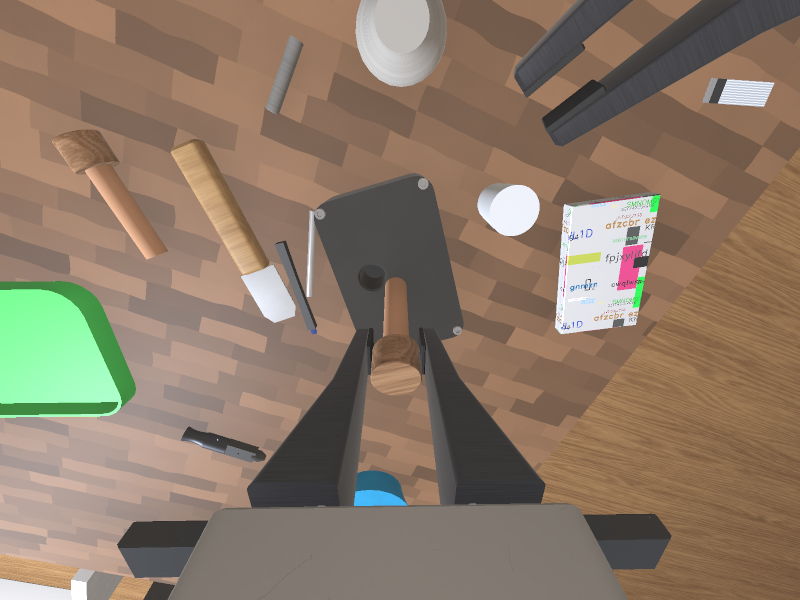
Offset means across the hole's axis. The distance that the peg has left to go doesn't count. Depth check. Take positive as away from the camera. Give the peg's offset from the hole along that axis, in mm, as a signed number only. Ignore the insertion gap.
+4
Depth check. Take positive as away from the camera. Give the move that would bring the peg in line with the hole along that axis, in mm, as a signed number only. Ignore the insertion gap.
-4
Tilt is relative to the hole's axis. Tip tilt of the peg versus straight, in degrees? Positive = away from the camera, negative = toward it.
-12°
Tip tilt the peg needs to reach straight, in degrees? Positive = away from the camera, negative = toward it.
+12°
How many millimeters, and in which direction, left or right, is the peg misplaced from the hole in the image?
15 mm, right
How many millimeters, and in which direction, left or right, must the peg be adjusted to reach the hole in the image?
15 mm, left
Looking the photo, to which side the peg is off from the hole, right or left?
Right
